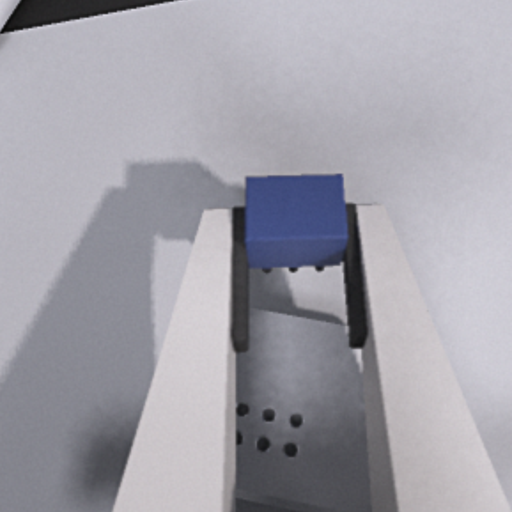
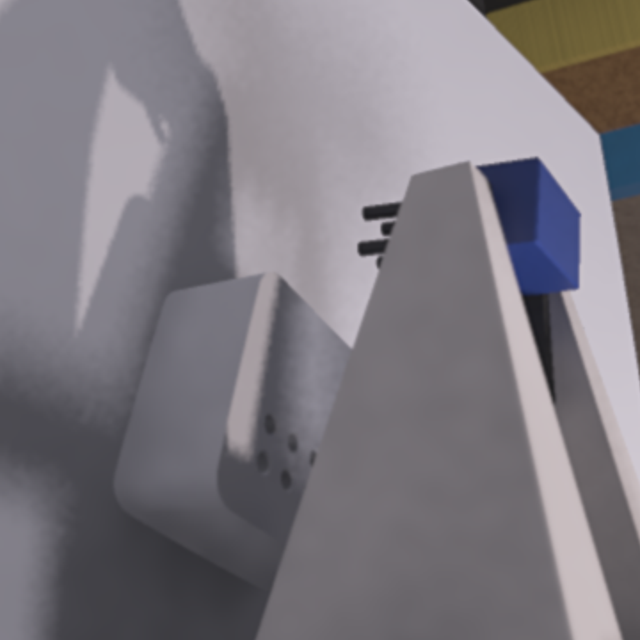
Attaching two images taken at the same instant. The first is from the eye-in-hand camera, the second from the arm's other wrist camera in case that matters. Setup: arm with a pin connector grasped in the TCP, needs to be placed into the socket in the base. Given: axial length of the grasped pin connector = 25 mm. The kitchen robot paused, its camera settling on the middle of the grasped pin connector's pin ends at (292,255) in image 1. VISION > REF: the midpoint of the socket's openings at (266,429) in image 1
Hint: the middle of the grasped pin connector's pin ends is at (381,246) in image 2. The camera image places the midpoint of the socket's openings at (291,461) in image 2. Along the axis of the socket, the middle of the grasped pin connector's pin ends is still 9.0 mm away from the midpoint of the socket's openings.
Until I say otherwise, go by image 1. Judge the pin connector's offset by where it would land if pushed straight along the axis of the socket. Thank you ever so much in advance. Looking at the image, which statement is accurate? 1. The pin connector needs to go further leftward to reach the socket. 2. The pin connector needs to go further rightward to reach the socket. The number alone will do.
1
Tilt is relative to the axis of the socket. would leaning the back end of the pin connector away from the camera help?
yes
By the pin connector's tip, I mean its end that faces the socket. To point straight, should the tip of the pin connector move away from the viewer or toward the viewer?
toward
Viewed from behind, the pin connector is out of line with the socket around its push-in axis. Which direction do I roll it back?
Clockwise
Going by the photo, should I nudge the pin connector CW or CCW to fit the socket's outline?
Nudge it 13° CW.
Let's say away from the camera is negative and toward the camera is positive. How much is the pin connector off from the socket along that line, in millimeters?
-30.1 mm
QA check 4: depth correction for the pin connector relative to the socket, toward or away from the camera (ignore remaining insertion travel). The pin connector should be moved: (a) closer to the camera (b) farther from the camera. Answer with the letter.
a
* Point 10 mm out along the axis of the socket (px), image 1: (264,417)
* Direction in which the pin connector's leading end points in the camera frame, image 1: [-0.01, 0.46, 0.89]
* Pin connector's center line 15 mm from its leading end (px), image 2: (483,234)
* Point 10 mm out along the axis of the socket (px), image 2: (362,454)
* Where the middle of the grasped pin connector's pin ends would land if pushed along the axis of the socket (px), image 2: (325,258)
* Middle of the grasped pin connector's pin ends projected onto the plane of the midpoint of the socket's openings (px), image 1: (292,273)
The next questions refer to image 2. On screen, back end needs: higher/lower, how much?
Higher, 6°
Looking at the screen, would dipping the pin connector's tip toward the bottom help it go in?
Yes
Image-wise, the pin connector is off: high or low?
High
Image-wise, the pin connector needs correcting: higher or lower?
Lower
